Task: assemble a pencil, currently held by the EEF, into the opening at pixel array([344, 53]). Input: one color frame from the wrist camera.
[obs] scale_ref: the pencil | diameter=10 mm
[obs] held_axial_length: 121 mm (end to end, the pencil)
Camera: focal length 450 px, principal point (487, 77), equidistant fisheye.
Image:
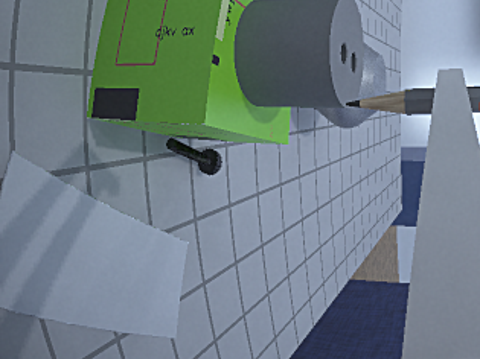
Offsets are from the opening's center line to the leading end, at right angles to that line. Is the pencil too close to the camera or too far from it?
Too close
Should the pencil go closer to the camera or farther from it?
Farther
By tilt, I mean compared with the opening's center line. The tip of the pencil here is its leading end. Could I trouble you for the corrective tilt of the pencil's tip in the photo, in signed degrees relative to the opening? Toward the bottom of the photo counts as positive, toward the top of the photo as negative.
-2°
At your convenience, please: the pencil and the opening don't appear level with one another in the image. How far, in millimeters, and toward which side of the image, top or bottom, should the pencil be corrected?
Toward the top, 21 mm
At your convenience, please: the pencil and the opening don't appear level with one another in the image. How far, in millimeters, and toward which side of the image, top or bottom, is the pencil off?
Toward the bottom, 21 mm
